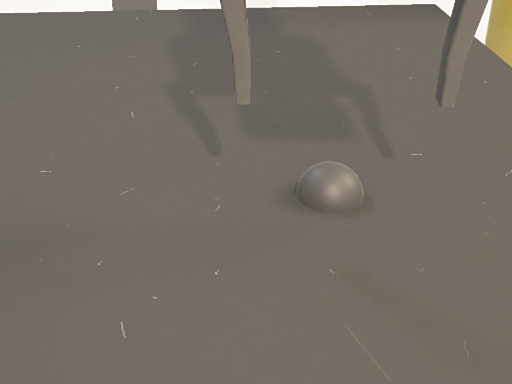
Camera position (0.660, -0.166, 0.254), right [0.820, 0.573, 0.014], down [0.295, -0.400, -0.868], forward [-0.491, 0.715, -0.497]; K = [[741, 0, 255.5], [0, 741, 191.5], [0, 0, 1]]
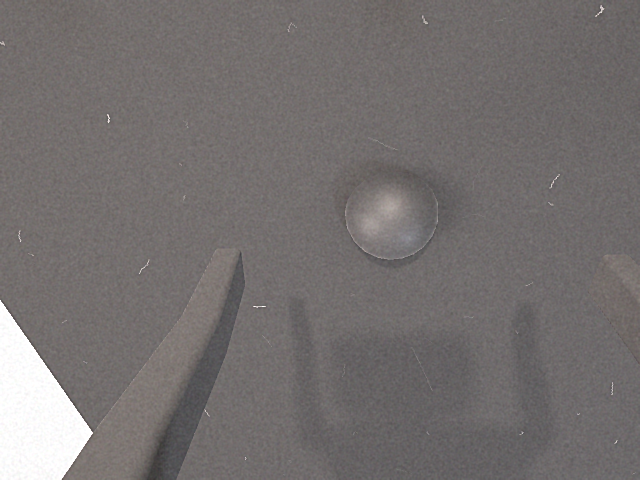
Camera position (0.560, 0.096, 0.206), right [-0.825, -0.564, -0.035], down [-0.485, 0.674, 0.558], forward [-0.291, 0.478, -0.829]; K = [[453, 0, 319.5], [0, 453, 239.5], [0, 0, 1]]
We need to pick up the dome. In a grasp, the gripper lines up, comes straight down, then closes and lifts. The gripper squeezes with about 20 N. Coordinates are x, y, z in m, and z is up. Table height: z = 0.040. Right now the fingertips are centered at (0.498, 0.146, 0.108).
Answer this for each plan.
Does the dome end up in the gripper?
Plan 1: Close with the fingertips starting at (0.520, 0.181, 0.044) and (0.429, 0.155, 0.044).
Yes.
